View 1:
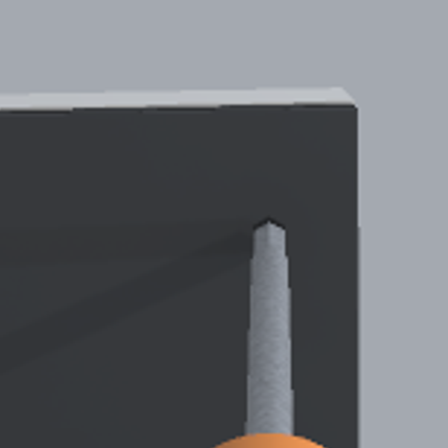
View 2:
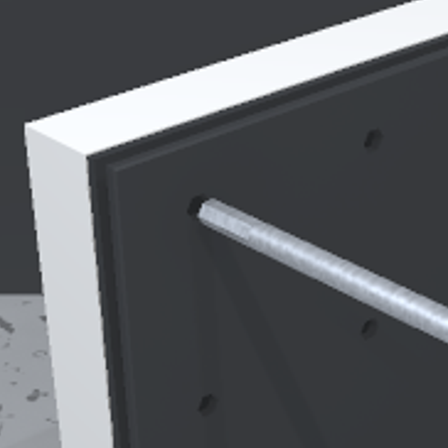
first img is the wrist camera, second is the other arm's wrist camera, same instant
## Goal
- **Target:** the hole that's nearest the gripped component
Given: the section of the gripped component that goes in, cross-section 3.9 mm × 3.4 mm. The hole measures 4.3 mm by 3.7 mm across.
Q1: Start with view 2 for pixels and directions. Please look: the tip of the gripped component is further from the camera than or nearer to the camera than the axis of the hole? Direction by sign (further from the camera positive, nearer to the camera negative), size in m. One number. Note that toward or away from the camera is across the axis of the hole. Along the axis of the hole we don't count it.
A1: 0.0001
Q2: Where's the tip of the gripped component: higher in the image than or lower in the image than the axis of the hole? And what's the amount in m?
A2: Higher, 0.0001 m
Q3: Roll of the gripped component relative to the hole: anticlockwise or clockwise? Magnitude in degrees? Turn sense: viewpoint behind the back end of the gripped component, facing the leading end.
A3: 0°
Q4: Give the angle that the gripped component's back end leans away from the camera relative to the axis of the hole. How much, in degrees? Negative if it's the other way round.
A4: 7
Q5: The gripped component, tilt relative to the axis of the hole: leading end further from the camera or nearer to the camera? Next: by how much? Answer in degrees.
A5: Nearer, 7°
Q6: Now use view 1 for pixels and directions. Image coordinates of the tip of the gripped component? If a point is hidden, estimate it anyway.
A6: (269, 238)
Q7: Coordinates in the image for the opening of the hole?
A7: (268, 235)
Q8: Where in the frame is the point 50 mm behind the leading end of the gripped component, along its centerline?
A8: (269, 388)
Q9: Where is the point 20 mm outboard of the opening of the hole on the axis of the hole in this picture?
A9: (281, 266)
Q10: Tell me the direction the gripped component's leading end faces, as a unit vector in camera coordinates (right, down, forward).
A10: [-0.01, -0.39, 0.92]
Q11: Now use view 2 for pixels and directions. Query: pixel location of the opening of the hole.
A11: (198, 207)
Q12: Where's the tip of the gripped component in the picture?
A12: (206, 210)
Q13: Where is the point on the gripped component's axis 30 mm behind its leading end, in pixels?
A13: (370, 288)
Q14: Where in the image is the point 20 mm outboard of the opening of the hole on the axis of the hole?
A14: (291, 253)
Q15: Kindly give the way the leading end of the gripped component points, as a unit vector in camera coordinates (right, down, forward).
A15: [-0.67, -0.38, 0.63]
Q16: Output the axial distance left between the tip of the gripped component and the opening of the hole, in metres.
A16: 0.0017 m
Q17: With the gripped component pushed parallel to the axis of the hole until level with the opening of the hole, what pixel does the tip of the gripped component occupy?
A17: (199, 207)
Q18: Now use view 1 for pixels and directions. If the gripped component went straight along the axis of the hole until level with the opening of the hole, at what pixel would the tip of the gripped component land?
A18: (268, 236)
